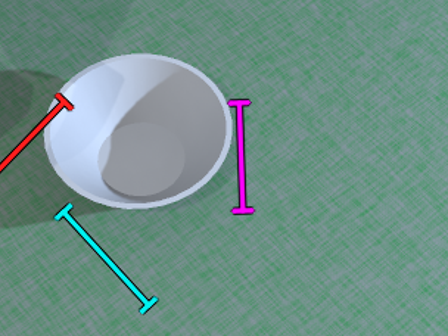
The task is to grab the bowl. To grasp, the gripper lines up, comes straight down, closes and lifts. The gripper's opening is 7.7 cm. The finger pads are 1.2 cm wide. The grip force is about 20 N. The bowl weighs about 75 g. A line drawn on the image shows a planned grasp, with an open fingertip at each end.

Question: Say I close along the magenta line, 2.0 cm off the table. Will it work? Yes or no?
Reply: No
